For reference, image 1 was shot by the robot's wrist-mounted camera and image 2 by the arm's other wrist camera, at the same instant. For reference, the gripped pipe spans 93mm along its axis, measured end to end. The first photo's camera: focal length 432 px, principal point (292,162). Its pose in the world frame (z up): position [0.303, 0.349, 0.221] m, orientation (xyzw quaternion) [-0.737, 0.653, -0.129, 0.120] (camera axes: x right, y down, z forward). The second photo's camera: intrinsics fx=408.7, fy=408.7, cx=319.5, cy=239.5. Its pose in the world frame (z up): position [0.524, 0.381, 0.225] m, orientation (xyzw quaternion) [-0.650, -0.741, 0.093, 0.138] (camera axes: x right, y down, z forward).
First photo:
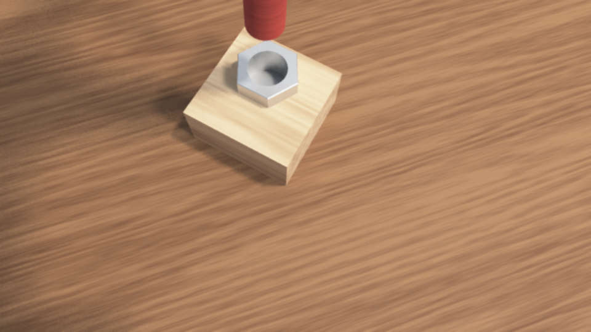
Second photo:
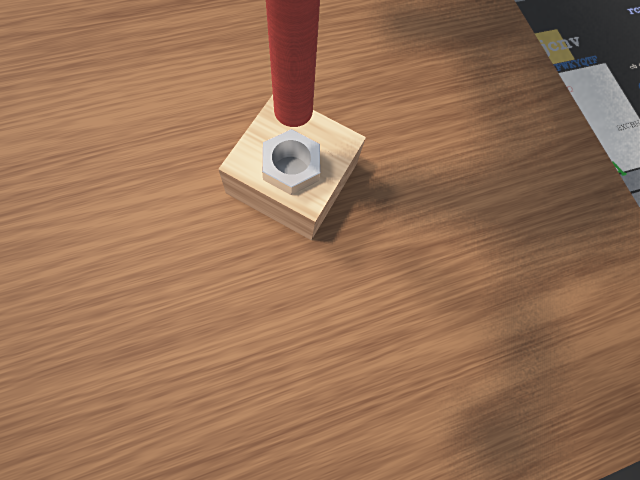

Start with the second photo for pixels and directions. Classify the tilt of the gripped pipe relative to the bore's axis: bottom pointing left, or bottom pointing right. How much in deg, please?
Right, 1°
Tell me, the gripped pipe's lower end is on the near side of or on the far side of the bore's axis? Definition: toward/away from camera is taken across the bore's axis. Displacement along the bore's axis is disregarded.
Far side
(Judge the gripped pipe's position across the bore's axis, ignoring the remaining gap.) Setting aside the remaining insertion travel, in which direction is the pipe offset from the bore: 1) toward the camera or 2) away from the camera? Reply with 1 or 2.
2
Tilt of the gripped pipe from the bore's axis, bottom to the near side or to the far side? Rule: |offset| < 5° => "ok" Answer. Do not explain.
ok
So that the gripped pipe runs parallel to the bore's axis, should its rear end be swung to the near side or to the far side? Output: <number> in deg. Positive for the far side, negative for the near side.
-1
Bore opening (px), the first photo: (267,68)
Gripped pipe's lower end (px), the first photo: (265,23)
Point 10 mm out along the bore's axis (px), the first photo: (267,56)
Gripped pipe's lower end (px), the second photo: (293,110)
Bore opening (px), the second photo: (291,157)
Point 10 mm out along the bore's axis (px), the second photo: (291,146)
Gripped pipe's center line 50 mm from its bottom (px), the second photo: (293,10)
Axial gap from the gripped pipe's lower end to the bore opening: 36 mm
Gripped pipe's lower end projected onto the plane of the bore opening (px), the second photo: (291,153)
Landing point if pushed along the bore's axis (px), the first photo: (267,71)
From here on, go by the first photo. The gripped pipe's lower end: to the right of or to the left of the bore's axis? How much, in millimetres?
0 mm
